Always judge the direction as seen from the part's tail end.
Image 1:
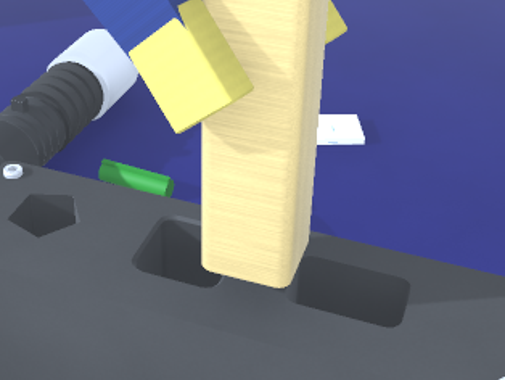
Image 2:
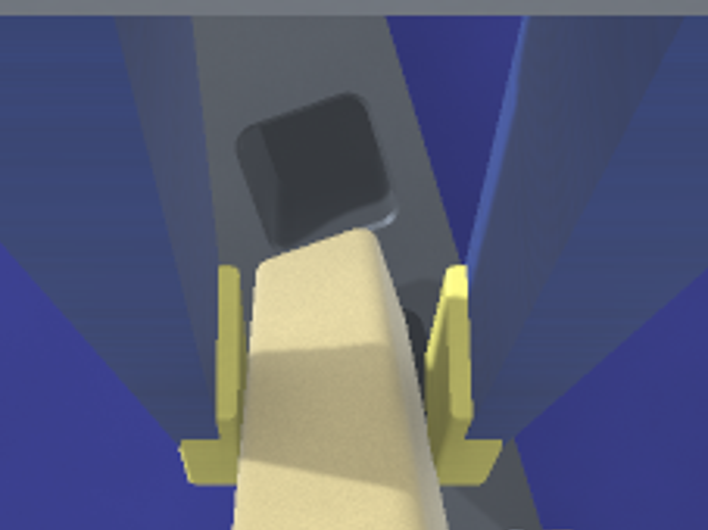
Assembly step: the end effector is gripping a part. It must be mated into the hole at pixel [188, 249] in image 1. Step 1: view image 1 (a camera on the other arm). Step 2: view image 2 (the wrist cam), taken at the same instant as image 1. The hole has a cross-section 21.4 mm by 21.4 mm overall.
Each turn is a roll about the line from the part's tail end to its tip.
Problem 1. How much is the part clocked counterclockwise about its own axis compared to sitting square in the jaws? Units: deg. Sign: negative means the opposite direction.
20
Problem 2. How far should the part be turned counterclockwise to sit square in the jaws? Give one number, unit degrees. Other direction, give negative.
-20
